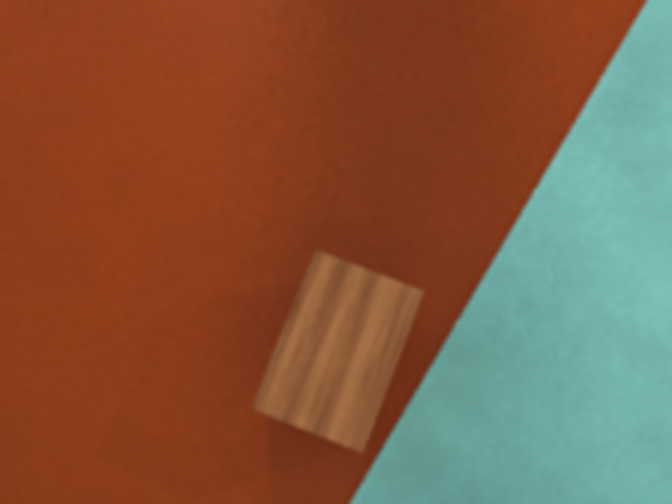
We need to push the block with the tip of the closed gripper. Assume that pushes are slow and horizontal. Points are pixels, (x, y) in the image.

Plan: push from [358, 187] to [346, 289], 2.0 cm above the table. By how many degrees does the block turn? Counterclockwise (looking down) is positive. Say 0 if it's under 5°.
0
